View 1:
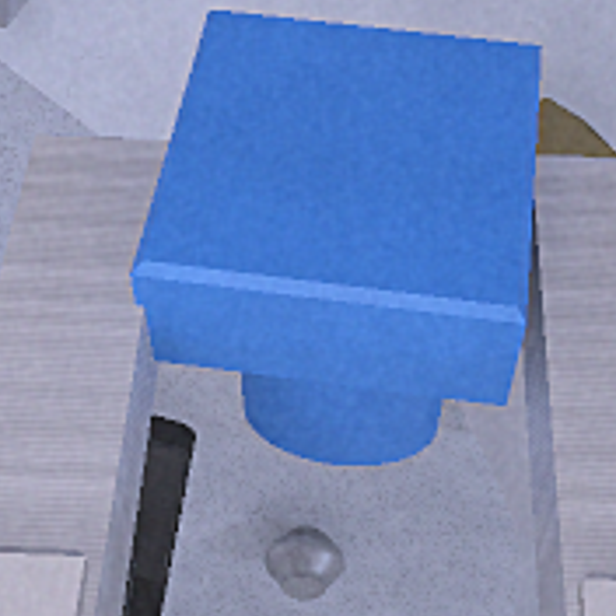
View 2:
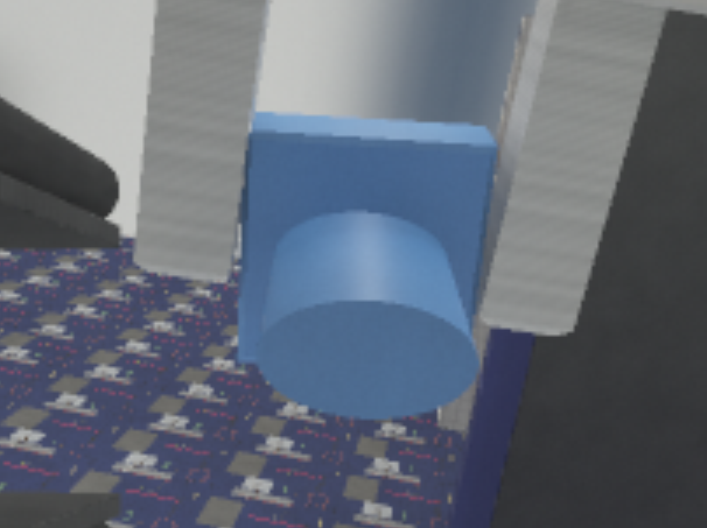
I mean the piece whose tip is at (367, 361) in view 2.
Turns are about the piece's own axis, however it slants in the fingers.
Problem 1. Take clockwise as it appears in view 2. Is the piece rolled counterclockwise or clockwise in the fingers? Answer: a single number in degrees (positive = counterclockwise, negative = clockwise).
6
